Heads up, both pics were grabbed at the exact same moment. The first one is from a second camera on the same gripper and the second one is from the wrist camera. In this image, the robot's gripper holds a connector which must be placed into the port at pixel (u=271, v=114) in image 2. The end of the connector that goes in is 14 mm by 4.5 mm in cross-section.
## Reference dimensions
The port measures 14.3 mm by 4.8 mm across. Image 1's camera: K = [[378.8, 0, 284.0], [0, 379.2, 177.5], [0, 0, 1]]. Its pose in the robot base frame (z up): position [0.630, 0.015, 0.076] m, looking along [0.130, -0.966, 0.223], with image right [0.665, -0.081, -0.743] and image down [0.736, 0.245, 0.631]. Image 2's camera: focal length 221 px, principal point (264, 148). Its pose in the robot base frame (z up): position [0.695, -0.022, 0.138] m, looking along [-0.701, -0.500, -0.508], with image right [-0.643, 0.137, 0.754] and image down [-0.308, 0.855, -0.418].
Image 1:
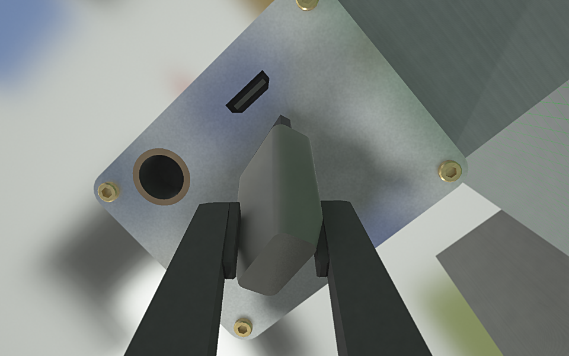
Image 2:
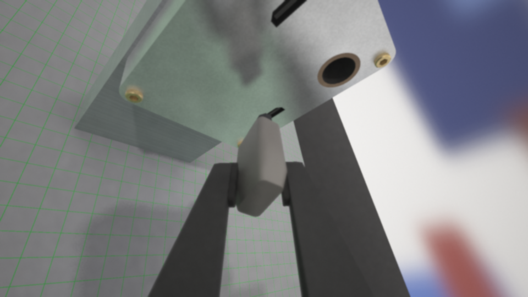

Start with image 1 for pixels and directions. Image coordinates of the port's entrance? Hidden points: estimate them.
(249, 94)
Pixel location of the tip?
(273, 140)
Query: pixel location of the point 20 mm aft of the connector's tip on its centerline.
(274, 191)
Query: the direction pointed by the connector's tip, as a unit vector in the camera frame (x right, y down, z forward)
[-0.03, -0.60, 0.80]
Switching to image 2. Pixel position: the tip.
(258, 126)
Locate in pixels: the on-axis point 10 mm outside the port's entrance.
(274, 131)
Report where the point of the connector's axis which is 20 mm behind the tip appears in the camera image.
(258, 155)
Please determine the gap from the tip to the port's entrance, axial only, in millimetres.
13.7
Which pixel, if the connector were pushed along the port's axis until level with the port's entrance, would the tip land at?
(254, 101)
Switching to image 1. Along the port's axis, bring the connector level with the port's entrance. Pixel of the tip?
(279, 133)
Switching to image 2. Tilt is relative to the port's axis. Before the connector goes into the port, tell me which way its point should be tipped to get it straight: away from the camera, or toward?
Toward
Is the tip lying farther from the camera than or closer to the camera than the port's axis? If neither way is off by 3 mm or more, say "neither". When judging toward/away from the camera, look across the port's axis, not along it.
closer
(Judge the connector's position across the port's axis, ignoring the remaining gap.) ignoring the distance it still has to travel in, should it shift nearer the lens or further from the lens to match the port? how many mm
further from the lens, 11.6 mm
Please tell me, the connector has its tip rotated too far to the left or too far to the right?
Too far to the right.
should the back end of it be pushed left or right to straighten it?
right
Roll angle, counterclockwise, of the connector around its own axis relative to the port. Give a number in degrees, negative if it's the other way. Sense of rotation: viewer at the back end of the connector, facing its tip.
16.7
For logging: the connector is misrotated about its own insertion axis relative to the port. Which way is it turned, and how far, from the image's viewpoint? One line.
counterclockwise 16.7 degrees
